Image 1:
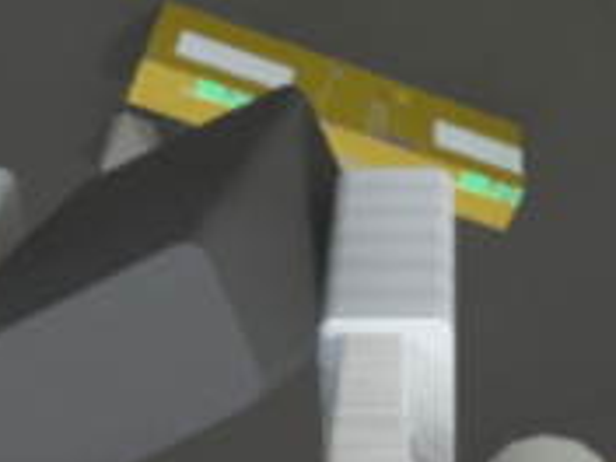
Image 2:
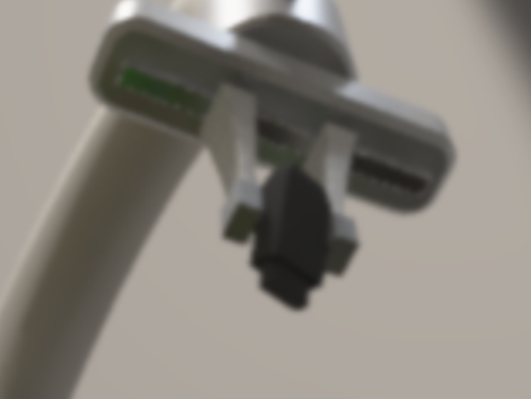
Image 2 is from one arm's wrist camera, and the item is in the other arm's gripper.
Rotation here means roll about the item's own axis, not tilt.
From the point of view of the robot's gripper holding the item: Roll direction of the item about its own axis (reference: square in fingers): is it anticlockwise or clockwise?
anticlockwise

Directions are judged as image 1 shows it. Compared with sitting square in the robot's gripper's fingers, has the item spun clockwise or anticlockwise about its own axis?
anticlockwise

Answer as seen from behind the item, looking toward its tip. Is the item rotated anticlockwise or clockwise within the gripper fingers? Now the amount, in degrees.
26 degrees anticlockwise
